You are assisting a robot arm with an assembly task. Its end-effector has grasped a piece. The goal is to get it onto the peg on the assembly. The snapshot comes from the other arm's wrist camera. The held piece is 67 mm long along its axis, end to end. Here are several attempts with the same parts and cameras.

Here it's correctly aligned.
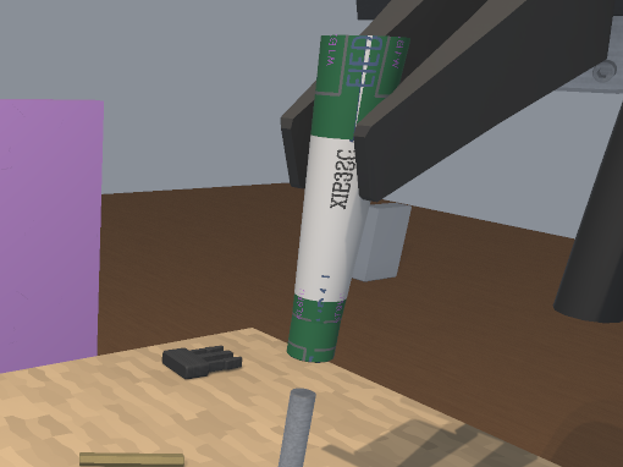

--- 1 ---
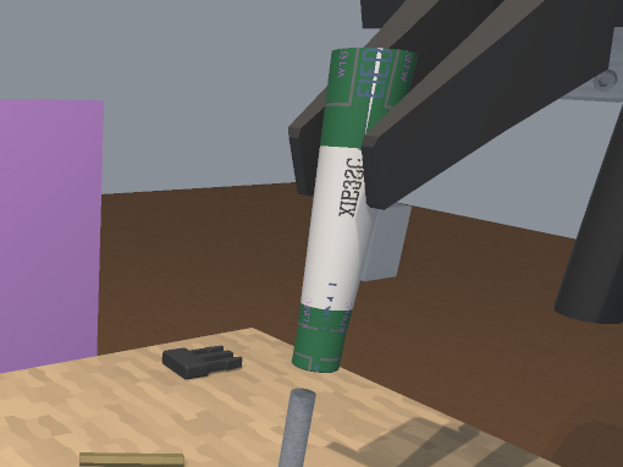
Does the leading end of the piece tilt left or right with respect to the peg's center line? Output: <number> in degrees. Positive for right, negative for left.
-1
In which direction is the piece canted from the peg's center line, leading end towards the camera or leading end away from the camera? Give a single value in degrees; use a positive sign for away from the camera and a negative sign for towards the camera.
-6
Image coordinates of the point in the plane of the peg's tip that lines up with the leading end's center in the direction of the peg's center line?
(309, 395)

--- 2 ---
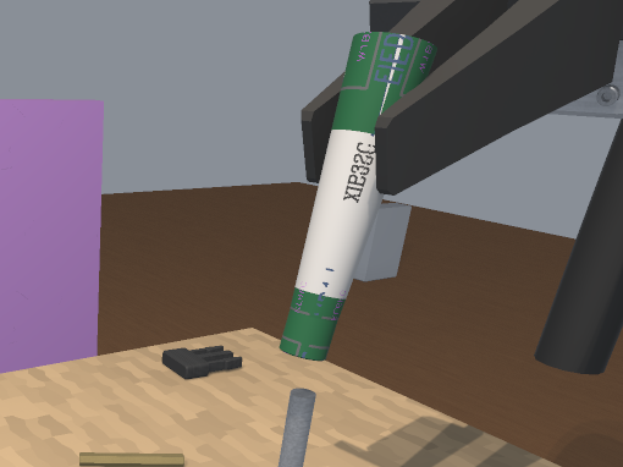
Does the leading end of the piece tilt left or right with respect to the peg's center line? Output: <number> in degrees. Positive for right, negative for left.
-7
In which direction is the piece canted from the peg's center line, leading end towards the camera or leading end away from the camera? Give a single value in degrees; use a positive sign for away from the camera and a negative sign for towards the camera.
-10
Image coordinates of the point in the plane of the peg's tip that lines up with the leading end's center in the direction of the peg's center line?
(294, 396)

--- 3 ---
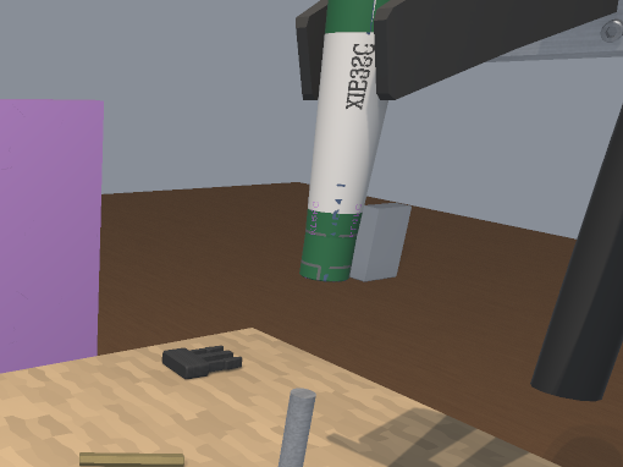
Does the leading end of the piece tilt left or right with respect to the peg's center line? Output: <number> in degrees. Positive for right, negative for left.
1
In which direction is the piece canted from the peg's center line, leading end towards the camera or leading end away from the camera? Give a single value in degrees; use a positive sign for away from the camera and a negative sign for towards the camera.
-2
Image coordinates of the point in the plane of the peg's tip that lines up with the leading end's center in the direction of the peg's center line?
(304, 390)

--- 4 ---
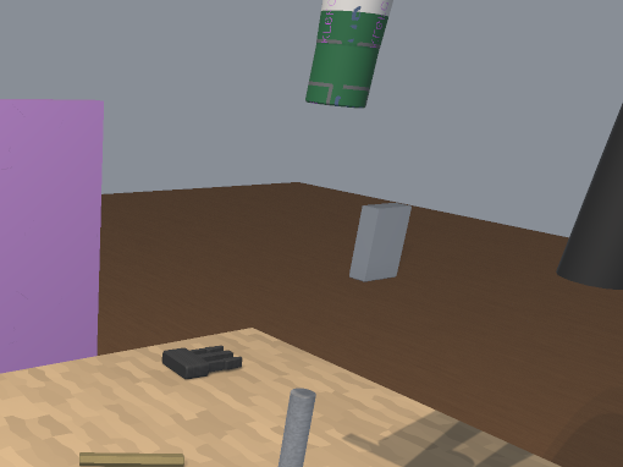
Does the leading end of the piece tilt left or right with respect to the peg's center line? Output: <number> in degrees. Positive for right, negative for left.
-3
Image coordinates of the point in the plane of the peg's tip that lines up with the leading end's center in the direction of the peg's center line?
(284, 416)

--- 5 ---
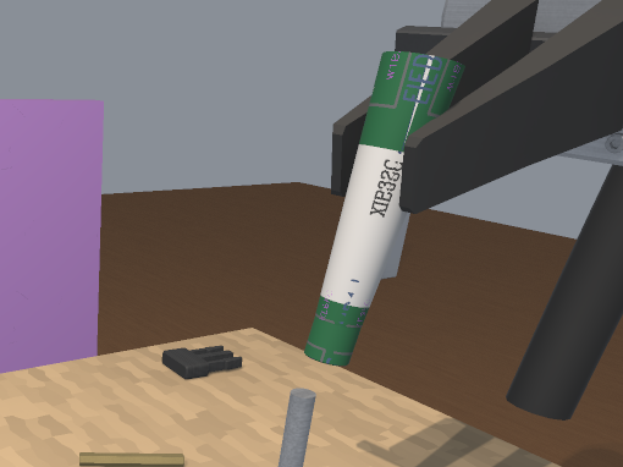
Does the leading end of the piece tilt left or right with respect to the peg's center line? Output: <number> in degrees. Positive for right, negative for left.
-7
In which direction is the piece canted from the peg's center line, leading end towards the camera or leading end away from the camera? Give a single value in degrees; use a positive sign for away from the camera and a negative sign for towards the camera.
-6
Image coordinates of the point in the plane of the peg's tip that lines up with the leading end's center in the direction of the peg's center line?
(320, 386)

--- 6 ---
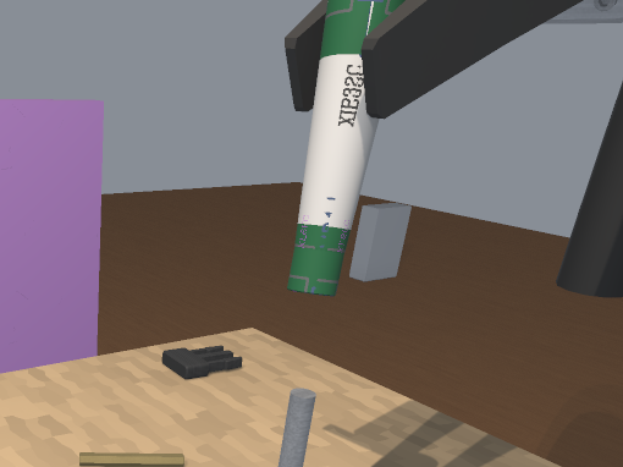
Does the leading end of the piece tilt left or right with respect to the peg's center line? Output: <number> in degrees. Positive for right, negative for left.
-1
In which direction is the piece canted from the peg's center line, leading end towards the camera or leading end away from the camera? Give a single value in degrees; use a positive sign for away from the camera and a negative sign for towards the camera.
-12
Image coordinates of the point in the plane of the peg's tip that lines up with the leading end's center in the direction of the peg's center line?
(294, 390)

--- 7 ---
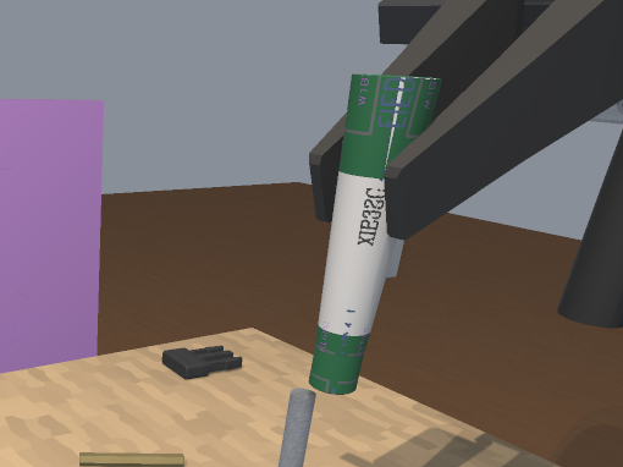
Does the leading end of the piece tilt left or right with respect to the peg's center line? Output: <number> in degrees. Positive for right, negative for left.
-1
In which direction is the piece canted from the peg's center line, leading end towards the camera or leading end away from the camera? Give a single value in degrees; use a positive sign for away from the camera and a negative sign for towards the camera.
1
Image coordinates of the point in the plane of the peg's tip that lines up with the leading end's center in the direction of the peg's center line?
(329, 398)
